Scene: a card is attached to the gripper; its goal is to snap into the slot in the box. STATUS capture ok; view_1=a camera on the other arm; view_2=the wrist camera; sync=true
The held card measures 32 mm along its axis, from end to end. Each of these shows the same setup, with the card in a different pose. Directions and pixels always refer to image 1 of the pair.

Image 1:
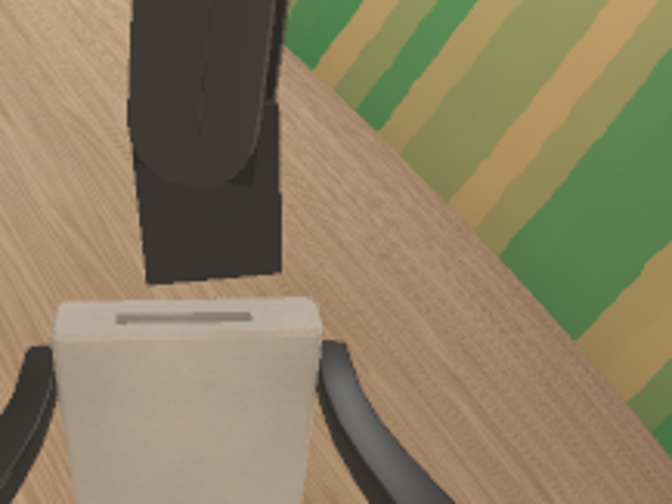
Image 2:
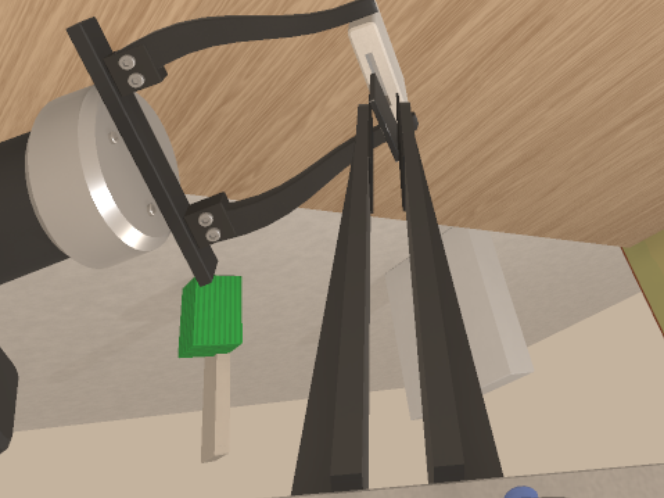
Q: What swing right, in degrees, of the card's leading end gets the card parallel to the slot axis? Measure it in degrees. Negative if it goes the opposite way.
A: -2.9

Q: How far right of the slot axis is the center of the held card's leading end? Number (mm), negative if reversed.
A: 5

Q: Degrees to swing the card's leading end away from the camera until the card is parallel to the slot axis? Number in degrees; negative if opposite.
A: 0.1

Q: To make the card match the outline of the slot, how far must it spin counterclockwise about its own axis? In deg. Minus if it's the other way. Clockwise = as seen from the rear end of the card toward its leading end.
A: -3.1

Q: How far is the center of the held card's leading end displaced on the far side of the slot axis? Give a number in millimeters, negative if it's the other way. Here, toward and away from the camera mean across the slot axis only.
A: 0

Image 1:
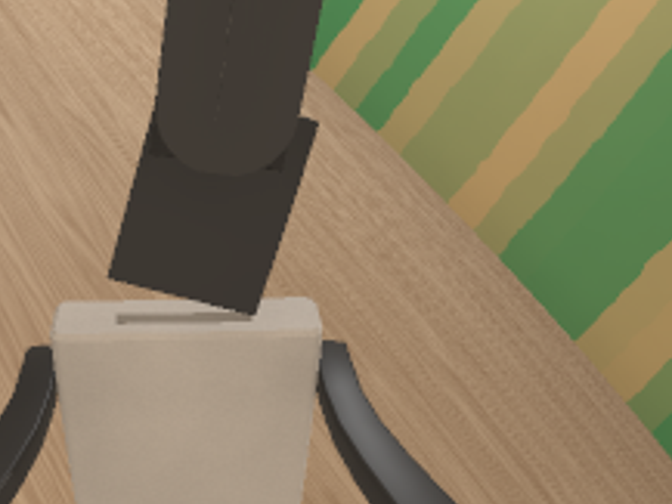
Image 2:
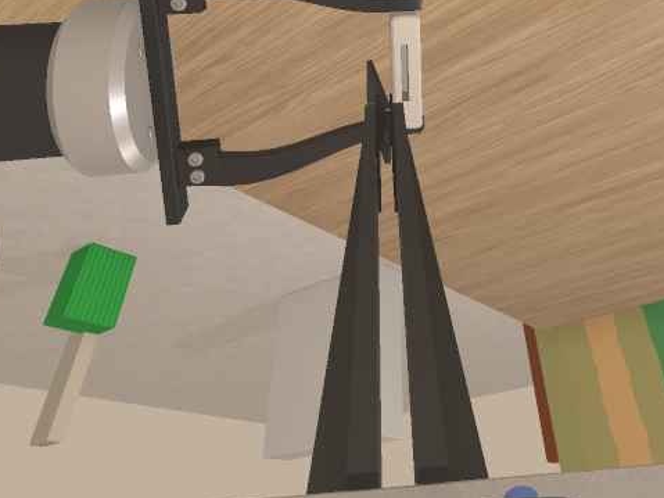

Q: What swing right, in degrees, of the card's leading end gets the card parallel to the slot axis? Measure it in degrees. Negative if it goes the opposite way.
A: 17.1

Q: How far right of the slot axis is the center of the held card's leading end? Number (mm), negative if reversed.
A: 0

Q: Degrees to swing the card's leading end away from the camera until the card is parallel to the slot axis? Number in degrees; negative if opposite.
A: 12.4

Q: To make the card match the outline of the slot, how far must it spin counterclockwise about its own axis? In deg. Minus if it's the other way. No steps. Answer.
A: 0.3

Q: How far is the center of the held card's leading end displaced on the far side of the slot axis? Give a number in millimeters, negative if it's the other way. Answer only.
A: -15

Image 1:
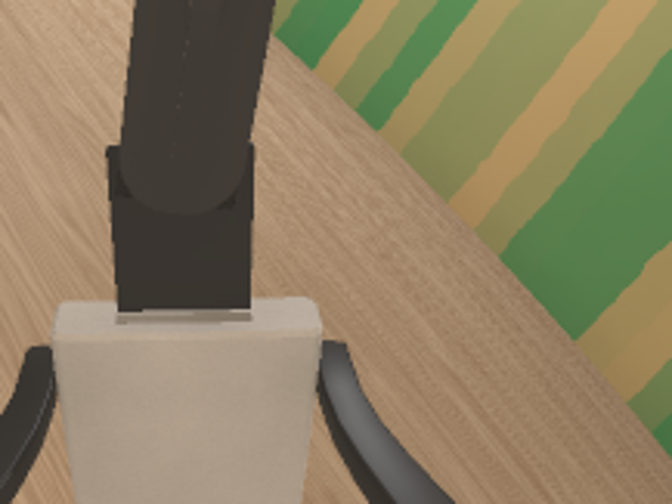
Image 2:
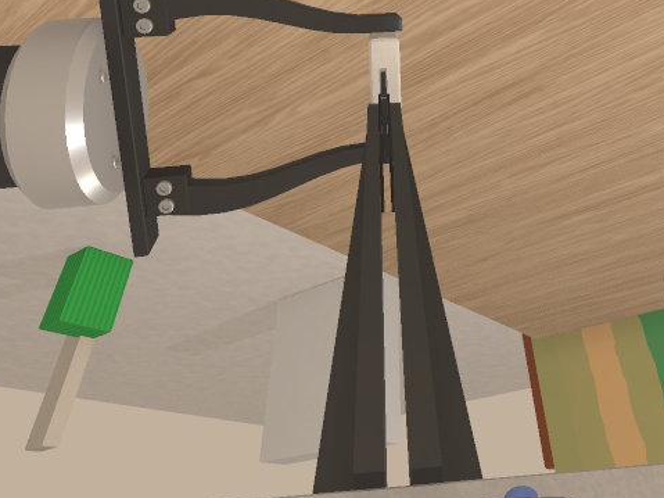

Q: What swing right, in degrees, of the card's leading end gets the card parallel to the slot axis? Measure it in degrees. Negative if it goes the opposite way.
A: 0.0

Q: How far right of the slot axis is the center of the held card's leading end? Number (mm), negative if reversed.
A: 0

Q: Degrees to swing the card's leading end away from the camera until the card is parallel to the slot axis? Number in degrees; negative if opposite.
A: 0.0

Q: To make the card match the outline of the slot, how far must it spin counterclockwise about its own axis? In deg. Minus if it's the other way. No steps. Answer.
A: 0.0

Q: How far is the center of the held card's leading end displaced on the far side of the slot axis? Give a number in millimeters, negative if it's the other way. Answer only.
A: 0

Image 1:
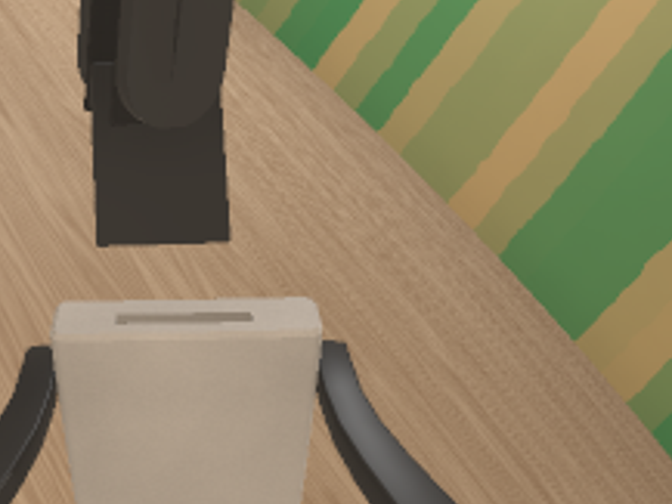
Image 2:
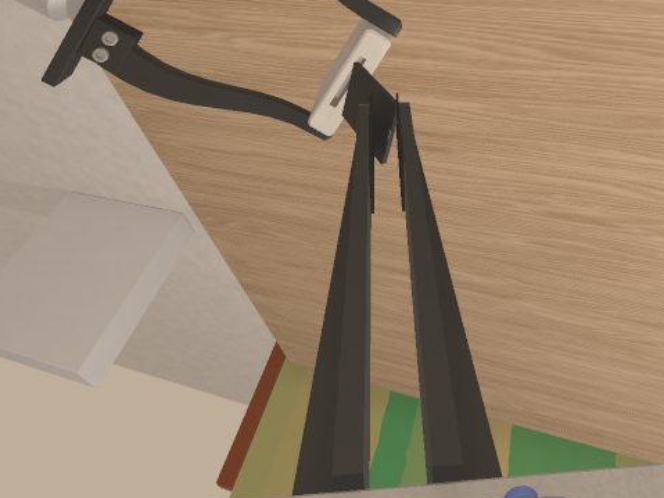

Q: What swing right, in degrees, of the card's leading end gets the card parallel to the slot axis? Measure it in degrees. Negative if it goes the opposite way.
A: -1.6

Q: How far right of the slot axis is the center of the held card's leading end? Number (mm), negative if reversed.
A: -3

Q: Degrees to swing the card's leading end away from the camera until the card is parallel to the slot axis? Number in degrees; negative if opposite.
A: 33.8

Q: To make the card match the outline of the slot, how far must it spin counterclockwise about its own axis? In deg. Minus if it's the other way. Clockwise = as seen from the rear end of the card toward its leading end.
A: -22.2

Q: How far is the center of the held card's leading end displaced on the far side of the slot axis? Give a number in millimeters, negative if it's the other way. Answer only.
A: 0

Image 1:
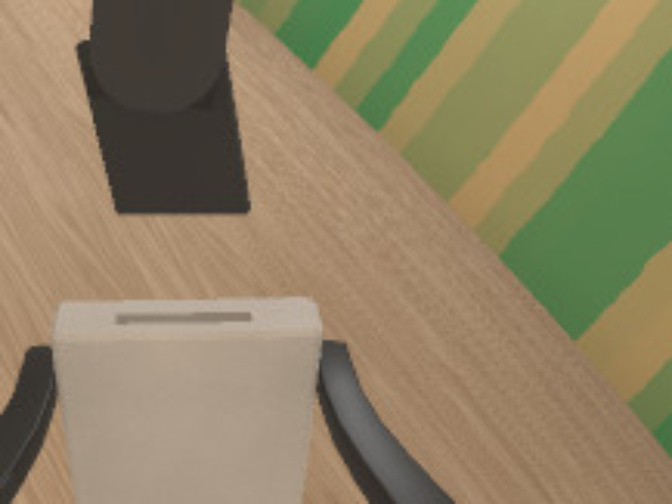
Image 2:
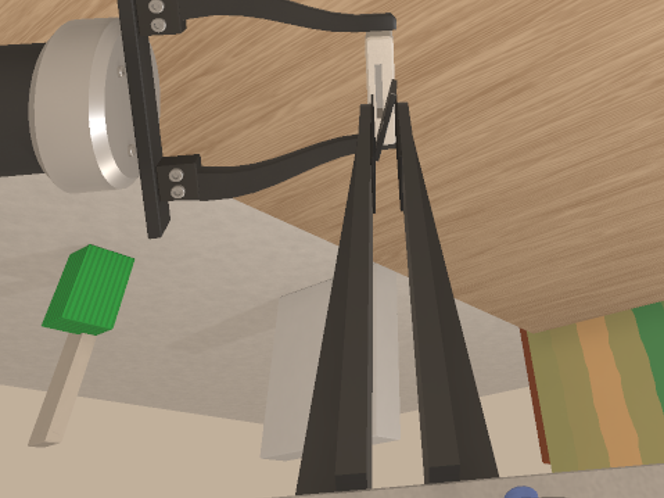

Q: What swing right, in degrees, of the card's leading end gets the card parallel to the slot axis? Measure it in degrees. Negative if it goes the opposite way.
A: -8.8

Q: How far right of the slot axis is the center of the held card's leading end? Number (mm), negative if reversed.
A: 0

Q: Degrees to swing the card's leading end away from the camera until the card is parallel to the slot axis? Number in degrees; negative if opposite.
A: -2.1

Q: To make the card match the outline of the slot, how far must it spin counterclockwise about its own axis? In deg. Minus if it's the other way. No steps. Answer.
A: 16.8

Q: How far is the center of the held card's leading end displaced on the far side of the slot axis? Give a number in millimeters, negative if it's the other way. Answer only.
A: 3
